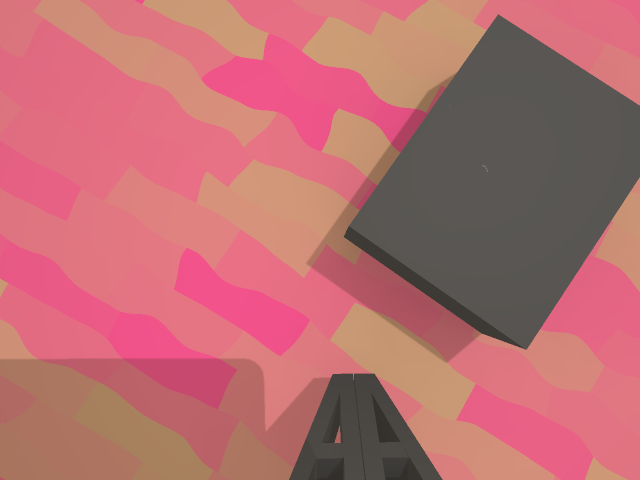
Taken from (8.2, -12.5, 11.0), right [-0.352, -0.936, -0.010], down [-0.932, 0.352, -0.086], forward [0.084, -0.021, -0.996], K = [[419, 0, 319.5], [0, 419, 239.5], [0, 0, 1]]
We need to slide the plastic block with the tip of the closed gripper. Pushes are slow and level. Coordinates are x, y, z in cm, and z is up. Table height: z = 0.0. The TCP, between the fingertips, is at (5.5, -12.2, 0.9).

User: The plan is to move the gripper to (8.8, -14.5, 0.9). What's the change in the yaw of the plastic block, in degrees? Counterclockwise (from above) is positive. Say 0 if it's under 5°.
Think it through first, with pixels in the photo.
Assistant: The push goes from (353, 388) to (392, 223).
In the photo, it goes mostly up.
The center of mass is at (489, 188). Projected to the push's height, it's at (484, 190).
The push's line passes left of the center of mass.
Pushing up, left of the center of mass, turns it clockwise.
Answer: -15

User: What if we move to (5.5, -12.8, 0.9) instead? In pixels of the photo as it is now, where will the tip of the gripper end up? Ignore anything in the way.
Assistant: (377, 379)

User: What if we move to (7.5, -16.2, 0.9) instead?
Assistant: (478, 248)
